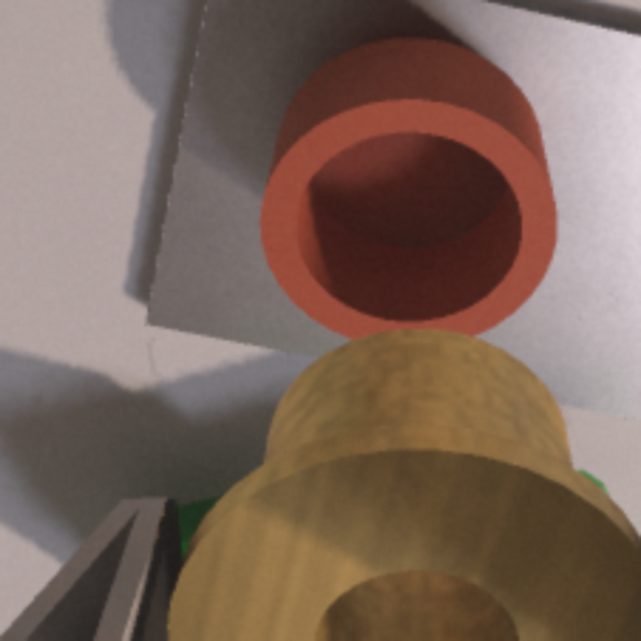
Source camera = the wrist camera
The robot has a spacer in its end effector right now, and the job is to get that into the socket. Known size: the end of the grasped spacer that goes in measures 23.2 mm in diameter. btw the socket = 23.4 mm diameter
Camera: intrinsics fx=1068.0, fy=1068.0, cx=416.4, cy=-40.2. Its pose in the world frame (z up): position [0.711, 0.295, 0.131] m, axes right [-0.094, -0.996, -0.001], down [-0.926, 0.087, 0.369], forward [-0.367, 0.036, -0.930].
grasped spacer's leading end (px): [418, 454]
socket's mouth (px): [409, 230]
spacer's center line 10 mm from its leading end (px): [417, 565]
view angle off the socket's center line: 36°
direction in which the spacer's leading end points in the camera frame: [0.01, -0.32, 0.95]
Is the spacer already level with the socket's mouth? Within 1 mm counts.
no
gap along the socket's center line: 0.0296 m
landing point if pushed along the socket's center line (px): [418, 224]
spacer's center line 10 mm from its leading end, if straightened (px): [418, 571]
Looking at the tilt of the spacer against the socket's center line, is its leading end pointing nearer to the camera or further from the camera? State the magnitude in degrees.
further, 3°
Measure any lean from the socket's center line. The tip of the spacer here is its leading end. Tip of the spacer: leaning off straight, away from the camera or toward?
Away
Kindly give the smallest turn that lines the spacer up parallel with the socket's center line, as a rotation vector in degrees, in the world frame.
[0, -3, 0]
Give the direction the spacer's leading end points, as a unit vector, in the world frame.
[-0.06, 0.00, -1.00]
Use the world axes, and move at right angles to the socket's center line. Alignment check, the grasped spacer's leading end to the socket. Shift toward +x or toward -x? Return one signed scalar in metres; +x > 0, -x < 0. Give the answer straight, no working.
-0.0007
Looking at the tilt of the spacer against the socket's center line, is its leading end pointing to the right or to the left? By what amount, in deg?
0°
